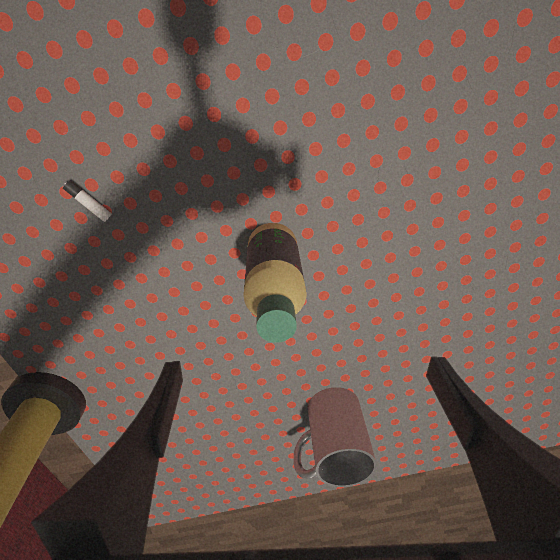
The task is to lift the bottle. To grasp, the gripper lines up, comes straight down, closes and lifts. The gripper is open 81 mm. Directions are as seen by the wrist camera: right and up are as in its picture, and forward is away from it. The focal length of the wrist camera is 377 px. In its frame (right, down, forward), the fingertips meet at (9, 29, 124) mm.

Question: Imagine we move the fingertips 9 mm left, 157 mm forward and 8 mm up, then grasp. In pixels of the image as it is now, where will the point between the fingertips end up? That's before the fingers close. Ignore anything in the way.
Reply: (279, 307)

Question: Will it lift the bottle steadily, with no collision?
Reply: Yes
